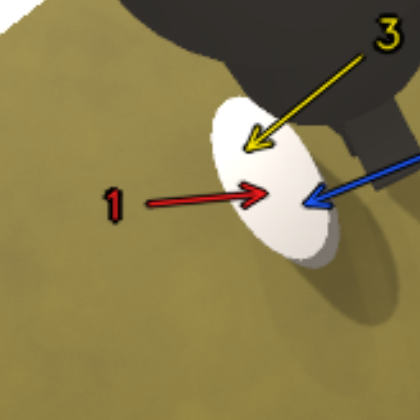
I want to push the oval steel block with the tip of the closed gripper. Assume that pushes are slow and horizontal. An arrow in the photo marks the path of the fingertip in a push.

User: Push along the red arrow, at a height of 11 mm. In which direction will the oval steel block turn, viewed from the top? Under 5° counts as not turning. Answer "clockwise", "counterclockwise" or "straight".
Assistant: straight
